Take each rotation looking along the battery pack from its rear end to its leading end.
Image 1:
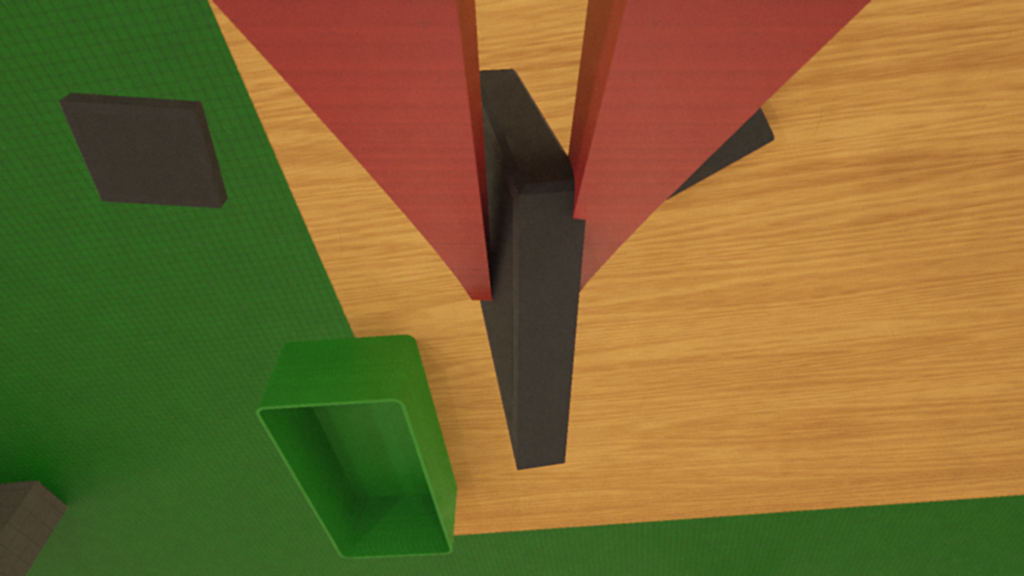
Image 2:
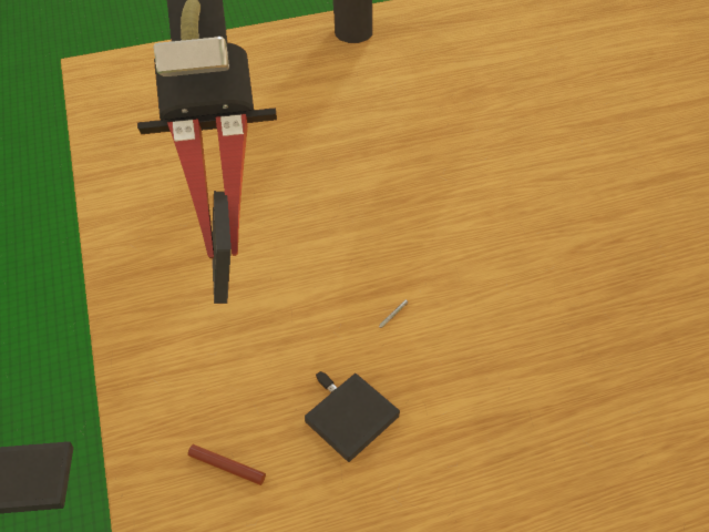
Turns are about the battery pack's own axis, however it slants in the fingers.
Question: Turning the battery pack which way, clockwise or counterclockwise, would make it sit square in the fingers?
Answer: clockwise
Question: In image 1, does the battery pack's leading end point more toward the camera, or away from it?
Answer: away
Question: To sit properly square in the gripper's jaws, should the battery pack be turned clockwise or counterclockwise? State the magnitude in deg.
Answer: clockwise, 10 degrees
